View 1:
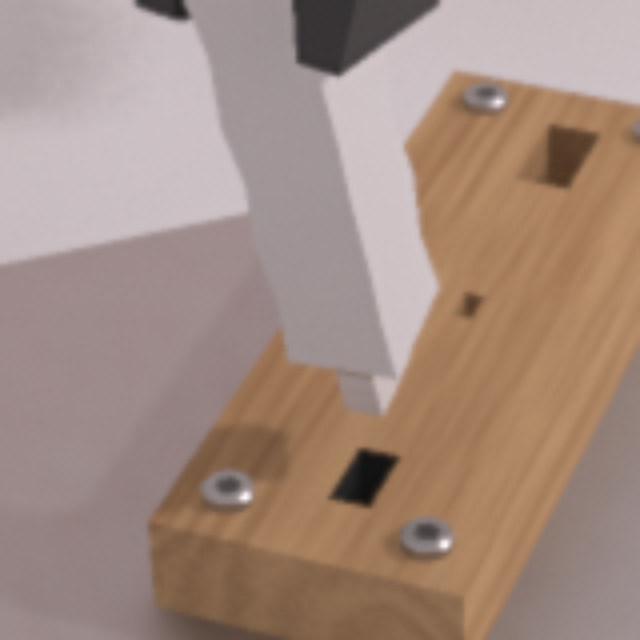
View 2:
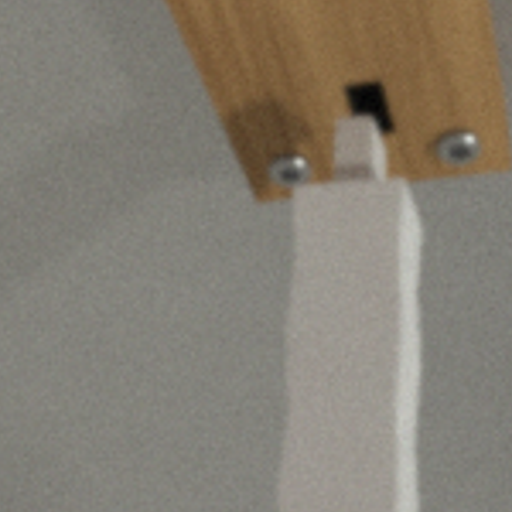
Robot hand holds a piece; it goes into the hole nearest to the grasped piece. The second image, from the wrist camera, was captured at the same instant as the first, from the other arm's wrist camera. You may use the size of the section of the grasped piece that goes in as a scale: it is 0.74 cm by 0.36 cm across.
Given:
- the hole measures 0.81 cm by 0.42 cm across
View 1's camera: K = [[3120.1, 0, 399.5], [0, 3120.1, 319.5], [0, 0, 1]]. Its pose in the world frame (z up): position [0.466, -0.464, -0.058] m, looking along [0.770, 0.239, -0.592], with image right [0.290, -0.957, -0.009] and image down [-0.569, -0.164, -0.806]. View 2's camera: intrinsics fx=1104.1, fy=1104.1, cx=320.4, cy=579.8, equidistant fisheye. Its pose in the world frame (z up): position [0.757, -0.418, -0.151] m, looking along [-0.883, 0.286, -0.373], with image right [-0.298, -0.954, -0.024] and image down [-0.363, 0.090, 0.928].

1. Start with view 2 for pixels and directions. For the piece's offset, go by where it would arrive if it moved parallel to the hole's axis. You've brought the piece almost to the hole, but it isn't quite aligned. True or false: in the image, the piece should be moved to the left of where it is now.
False
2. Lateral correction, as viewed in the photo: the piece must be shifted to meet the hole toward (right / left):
Right
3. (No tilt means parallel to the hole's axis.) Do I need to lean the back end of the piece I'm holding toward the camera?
Yes.
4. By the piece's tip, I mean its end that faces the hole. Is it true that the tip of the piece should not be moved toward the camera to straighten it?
Yes
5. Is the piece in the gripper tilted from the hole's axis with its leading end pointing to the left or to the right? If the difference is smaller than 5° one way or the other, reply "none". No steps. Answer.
none
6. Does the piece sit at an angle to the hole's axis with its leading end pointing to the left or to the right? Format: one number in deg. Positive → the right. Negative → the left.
1
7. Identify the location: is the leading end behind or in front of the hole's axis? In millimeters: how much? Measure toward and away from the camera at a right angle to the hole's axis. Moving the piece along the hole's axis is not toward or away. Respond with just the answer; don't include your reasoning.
3.9 mm in front
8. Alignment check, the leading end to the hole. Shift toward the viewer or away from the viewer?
Away
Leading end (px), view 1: [379, 384]
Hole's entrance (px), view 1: [364, 477]
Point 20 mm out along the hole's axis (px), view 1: [361, 300]
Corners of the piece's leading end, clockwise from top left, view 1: [375, 350], [411, 357], [383, 418], [347, 412]
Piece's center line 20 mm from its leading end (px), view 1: [340, 234]
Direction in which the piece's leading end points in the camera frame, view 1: [0.16, 0.66, 0.73]
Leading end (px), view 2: [361, 134]
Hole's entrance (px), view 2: [369, 109]
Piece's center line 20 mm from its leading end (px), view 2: [356, 318]
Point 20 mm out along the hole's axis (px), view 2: [370, 251]
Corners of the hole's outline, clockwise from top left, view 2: [342, 85], [381, 79], [396, 132], [358, 137]
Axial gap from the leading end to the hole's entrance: 7.8 mm
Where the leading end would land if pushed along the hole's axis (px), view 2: [362, 83]
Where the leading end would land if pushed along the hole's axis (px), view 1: [380, 451]
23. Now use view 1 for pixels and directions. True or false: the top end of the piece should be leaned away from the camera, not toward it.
True
